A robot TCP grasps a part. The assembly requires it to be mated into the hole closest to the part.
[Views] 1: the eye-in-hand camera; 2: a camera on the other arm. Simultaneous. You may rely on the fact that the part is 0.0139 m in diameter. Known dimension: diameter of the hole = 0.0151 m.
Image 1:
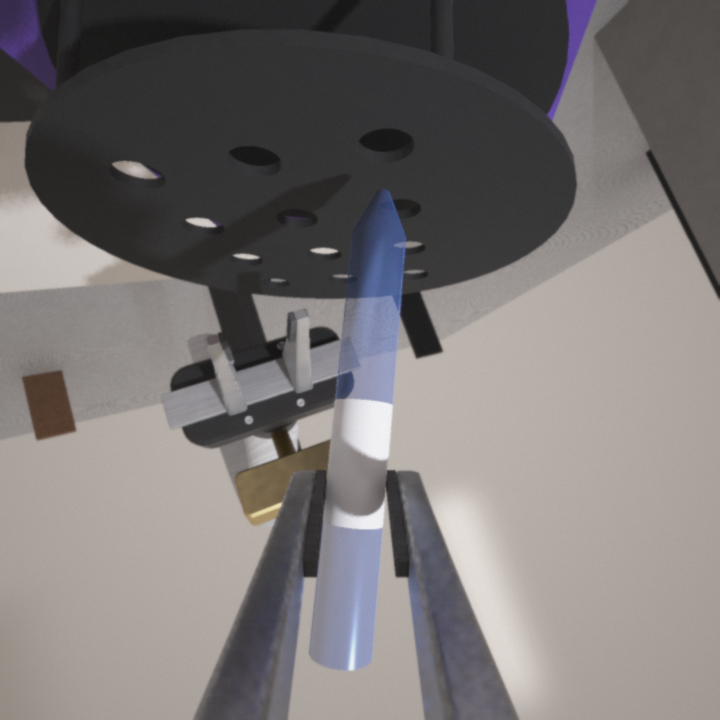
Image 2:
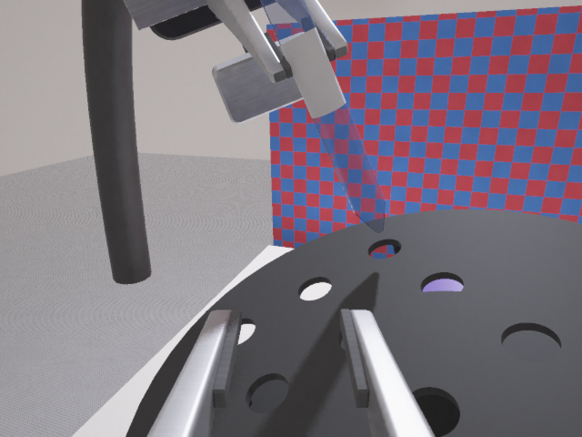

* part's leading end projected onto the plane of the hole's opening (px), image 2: (385, 251)
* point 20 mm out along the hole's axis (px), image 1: (386, 220)
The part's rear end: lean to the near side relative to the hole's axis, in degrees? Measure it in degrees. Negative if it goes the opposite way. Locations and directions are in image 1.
5
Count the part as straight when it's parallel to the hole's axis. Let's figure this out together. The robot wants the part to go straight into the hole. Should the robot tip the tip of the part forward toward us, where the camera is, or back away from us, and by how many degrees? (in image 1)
Forward toward us, 5 degrees.
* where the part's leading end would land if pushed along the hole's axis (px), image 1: (382, 152)
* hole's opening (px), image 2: (384, 248)
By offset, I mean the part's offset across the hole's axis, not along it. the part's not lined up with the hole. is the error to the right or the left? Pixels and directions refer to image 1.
to the left
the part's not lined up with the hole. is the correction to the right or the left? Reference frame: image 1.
to the right
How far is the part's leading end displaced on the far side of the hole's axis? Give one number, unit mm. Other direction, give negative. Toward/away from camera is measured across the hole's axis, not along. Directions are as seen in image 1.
2.6
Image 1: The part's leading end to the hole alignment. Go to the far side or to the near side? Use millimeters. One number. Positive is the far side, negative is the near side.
-2.6
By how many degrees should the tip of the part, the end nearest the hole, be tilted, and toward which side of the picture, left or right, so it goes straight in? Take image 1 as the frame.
5° to the left
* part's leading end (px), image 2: (379, 230)
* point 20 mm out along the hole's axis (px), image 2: (373, 210)
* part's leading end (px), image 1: (383, 193)
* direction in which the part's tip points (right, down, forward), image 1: [0.09, -0.98, 0.17]
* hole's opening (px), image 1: (385, 146)
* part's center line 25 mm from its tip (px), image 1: (374, 282)
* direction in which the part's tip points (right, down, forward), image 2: [0.43, 0.83, 0.36]
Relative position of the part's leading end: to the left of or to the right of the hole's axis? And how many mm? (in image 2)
0.2 mm right
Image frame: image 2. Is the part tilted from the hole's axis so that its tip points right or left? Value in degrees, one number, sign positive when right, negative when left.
6
